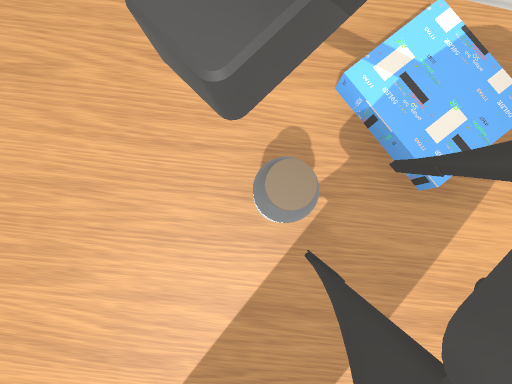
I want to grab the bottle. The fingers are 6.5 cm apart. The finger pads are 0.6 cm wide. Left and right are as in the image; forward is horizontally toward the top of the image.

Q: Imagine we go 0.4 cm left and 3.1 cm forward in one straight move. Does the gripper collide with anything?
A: Yes.
